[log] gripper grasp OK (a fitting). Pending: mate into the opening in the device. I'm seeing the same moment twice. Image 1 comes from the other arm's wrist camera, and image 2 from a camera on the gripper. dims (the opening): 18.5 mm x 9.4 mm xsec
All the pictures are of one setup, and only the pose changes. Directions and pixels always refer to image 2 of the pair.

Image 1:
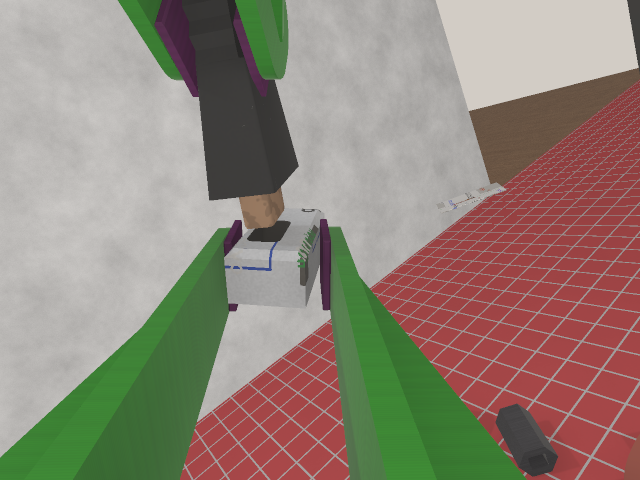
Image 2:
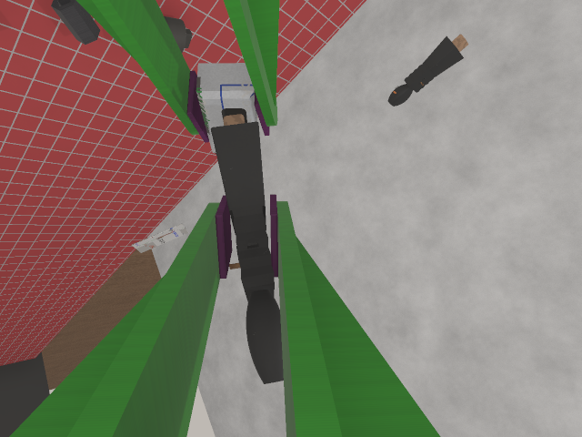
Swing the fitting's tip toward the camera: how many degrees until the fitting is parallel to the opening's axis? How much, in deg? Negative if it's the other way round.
1

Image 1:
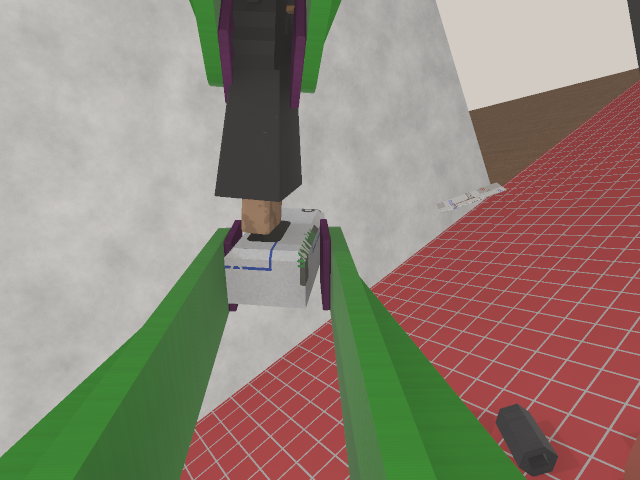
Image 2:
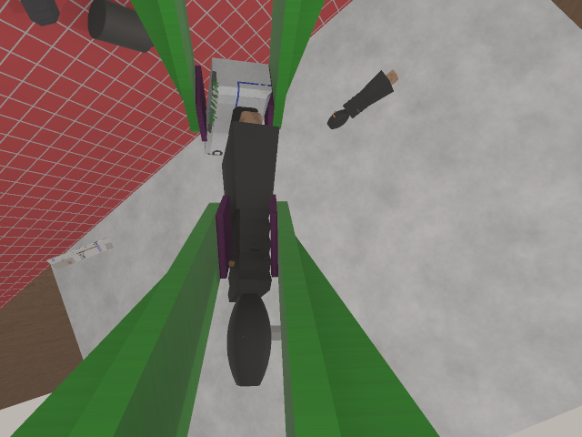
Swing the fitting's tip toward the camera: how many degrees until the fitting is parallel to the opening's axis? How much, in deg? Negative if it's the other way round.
-5
